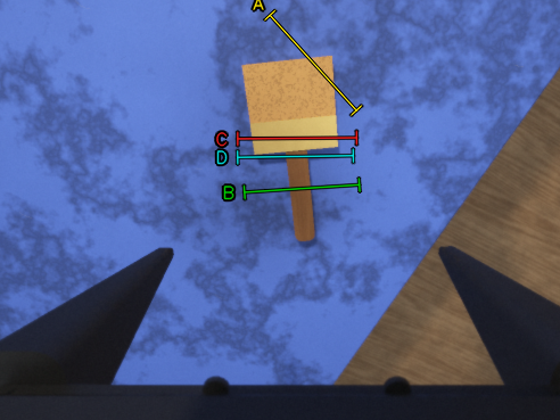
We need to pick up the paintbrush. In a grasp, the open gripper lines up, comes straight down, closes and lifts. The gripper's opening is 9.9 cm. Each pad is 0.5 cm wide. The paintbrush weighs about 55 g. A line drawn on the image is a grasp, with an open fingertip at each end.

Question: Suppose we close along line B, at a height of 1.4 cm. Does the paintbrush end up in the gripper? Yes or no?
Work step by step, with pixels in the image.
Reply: Open fingertips: (244, 192) and (359, 184)
Way in: clear.
Between the pads: nothing. They close 0.2 cm short of it.
Answer: No
